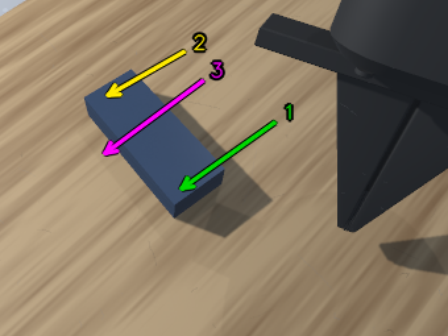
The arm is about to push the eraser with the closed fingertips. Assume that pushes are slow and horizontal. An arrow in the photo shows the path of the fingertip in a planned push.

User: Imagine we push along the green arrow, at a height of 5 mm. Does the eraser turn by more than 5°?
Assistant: Yes.
